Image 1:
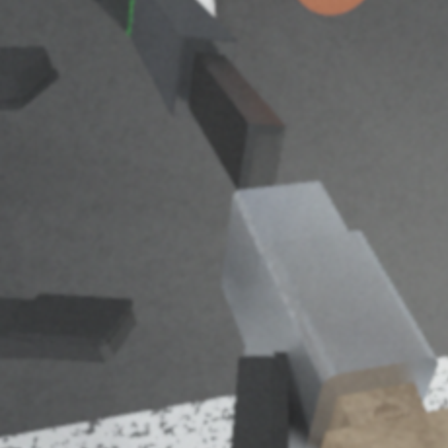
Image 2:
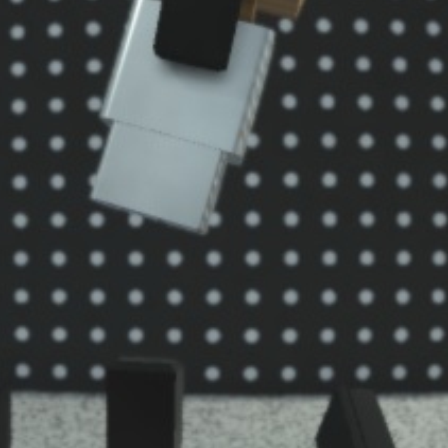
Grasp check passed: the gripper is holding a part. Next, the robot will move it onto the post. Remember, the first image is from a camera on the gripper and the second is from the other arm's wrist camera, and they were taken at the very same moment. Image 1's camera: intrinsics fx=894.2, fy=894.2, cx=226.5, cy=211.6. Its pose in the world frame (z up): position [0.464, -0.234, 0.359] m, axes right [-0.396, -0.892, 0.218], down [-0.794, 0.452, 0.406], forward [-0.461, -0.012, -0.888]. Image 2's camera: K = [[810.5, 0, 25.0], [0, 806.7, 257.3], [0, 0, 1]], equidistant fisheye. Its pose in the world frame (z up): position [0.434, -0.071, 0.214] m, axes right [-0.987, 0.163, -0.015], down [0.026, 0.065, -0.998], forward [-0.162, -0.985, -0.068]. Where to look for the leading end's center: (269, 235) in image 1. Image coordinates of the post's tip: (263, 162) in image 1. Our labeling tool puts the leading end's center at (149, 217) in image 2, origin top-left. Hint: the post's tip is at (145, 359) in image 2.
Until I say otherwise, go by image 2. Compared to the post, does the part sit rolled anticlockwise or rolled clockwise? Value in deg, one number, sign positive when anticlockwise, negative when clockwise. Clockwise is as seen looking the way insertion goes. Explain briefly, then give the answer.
Across its leading end, its midline runs from (95, 201) to (204, 234)
Matched to the post, that would run from (97, 202) to (203, 233)
So it's rolled about 7° anticlockwise
=> 7
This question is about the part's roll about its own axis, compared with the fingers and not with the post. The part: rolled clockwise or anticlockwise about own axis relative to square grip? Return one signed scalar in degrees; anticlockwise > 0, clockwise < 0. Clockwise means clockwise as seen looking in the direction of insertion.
-5
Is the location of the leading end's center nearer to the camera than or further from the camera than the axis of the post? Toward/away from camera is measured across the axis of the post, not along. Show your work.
Image 2: leading end at (149, 217), post at (145, 359)
Image 1: leading end at (269, 235), post at (263, 162)
Let g be the gap along the axis, d the offset away from image 2's camera, and s the offset to the right in image 2
s ≈ 1.0 mm
In image 2 it looks 31.3 mm out along the axis: 0.98 g + 0.19 d = 31.3
In image 1 it looks -7.3 mm across the axis (right is positive): 0.89 d - 0.47 s = -7.3
Solving: g = 33.4 mm, d = -7.7 mm
=> Nearer
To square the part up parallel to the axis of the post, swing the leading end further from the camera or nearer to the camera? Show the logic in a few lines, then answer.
If it were straight, the part would be seen about 89° from end-on
It's seen about 92° from end-on
Its back end leans 92 - 89 = 3° further from the camera, so its leading end points nearer to the camera
=> Further
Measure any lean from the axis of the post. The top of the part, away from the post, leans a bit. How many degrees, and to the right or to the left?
17° to the right
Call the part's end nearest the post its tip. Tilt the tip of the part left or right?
Right
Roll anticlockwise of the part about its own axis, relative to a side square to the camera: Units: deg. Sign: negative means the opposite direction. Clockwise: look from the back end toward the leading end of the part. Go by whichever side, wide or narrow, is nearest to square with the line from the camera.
-7
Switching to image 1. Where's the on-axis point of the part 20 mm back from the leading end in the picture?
(305, 310)
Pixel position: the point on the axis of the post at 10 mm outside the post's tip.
(275, 178)
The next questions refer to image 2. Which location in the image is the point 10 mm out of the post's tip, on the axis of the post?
(145, 317)
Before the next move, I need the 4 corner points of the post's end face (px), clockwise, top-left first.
(115, 360), (122, 356), (174, 359), (170, 363)
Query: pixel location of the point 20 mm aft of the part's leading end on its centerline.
(175, 131)
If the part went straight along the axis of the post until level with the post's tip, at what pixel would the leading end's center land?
(149, 366)
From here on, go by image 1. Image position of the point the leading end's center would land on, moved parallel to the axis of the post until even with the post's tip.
(231, 171)
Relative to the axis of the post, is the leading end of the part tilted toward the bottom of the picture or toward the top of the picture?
Up
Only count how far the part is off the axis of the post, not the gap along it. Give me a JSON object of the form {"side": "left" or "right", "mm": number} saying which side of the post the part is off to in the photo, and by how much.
{"side": "left", "mm": 7.6}
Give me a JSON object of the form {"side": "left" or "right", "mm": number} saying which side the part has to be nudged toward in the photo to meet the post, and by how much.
{"side": "right", "mm": 7.6}
